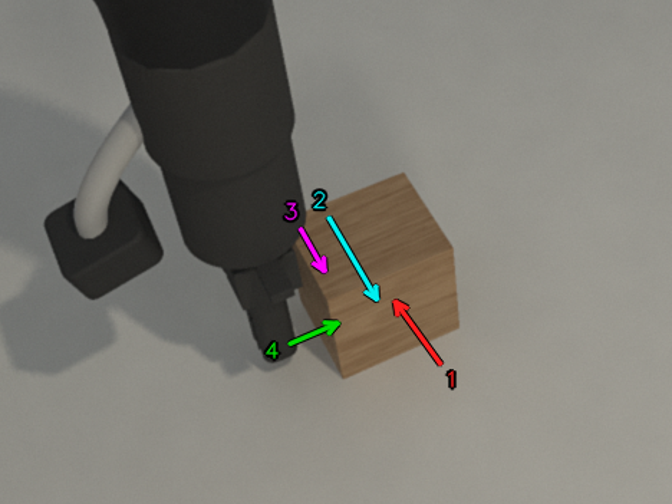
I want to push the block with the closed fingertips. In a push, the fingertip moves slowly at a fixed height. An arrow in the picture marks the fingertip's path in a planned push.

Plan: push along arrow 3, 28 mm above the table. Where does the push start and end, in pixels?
From (300, 229) to (324, 270)

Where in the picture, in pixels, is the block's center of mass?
(373, 275)

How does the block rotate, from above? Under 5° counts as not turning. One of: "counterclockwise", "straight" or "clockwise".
counterclockwise
